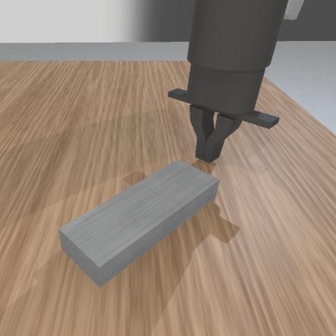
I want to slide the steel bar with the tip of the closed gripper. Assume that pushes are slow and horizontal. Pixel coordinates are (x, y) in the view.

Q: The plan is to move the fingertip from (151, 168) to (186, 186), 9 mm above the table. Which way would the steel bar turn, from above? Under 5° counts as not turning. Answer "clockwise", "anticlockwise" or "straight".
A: clockwise

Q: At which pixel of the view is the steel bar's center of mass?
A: (146, 211)
